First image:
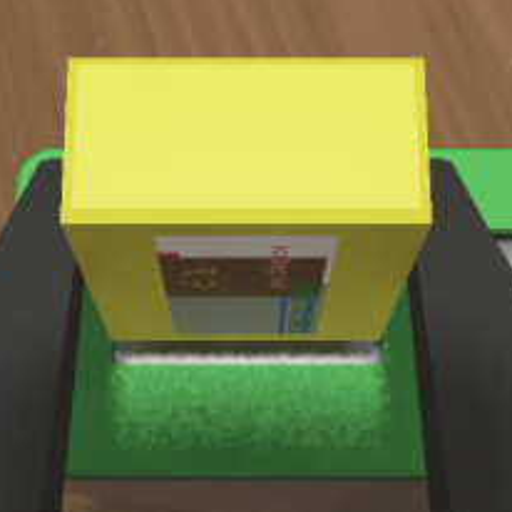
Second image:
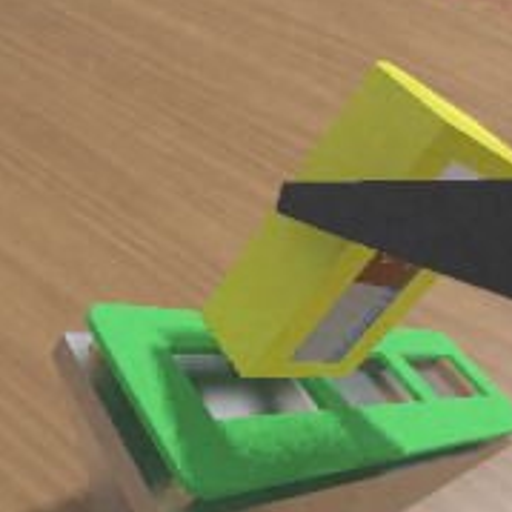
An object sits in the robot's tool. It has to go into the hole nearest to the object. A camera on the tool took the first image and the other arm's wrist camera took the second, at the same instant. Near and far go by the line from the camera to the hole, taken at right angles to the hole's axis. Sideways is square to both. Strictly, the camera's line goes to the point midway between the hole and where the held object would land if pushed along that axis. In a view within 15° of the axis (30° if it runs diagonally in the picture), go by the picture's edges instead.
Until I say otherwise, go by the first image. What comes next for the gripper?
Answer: It's lined up and straight, so push it straight in.
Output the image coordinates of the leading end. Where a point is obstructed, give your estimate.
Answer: x=245, y=279
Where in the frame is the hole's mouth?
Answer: x=247, y=295
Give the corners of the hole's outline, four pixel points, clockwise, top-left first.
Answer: x=116, y=229, x=379, y=229, x=384, y=364, x=111, y=364
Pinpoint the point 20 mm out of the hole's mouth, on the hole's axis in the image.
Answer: x=248, y=254
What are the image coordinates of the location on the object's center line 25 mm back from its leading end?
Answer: x=245, y=222
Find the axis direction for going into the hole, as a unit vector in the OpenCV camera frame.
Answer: [0.00, 0.35, 0.94]
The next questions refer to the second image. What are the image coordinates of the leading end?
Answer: x=276, y=350
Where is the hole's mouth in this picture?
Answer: x=254, y=380
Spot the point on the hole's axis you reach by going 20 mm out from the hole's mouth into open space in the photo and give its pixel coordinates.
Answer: x=311, y=307
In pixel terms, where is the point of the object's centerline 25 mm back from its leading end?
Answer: x=355, y=252
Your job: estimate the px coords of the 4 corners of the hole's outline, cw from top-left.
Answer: x=167, y=346, x=283, y=349, x=329, y=409, x=215, y=419
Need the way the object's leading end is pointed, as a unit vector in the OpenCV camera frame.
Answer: [-0.54, 0.71, 0.46]
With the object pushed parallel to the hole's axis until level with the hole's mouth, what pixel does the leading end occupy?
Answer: x=253, y=380
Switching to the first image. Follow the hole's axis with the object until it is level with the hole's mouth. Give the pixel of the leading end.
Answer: x=245, y=295
